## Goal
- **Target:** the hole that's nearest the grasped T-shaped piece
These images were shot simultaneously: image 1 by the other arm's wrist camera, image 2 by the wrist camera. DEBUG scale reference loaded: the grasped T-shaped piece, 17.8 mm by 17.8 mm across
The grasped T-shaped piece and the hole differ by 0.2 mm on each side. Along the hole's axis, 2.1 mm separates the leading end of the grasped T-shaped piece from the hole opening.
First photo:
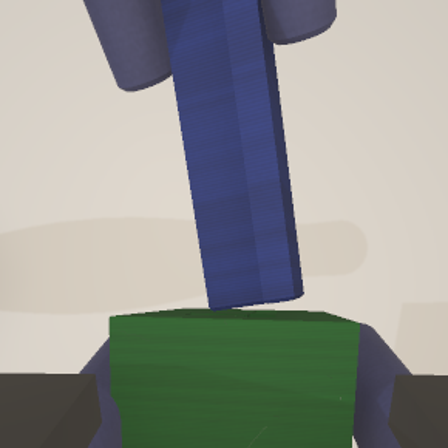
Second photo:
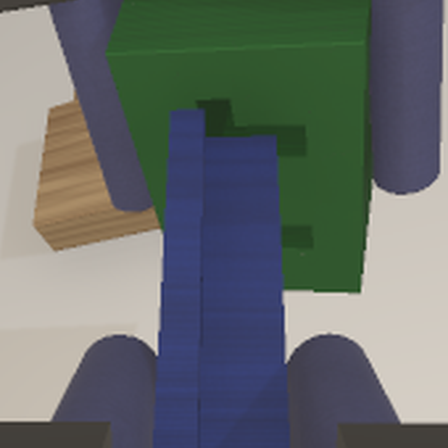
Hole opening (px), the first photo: x=231, y=314
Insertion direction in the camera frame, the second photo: [0.19, -0.88, 0.43]

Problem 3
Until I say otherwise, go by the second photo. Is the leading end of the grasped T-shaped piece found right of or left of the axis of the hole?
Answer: Left

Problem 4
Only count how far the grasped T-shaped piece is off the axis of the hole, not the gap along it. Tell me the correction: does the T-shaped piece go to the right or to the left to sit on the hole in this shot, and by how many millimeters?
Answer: To the right, 4.9 millimeters
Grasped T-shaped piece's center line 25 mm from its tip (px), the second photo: x=223, y=259
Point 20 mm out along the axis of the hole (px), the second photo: x=236, y=229

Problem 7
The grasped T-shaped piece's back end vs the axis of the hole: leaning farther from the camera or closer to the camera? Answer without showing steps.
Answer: Closer

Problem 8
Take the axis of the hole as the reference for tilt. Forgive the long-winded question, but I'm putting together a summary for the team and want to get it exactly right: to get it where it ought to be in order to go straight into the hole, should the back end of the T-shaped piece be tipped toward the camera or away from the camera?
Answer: Away
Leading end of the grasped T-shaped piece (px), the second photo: x=224, y=149
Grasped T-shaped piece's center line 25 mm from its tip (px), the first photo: x=237, y=174
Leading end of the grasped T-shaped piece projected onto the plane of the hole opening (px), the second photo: x=226, y=140
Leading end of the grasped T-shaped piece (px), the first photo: x=256, y=304
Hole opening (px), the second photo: x=254, y=141

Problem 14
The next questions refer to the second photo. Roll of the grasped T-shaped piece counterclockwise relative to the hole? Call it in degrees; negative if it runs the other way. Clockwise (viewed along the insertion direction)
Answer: -8

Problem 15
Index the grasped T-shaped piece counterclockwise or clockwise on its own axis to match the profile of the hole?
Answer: Counterclockwise

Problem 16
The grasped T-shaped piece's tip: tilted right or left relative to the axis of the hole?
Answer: Left

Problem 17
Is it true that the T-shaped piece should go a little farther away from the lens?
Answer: No

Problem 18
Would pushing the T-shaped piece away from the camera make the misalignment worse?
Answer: Yes
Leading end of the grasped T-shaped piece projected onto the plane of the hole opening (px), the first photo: x=255, y=315

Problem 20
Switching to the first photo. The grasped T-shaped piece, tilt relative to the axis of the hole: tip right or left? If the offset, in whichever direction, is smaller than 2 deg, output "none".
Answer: Right
